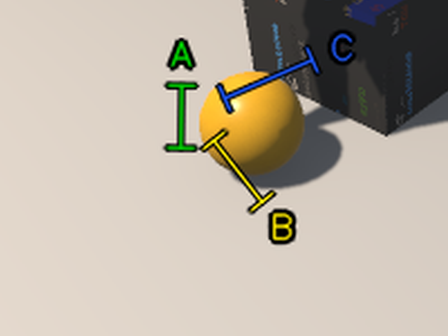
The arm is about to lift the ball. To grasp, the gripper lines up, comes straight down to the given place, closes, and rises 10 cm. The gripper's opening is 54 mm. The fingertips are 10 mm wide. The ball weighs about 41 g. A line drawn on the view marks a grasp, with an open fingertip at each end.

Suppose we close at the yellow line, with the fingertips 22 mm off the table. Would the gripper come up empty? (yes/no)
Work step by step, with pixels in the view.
Open fingertips: [213, 140] and [262, 201]
Way in: a finger hits the ball at [215, 96].
Answer: yes
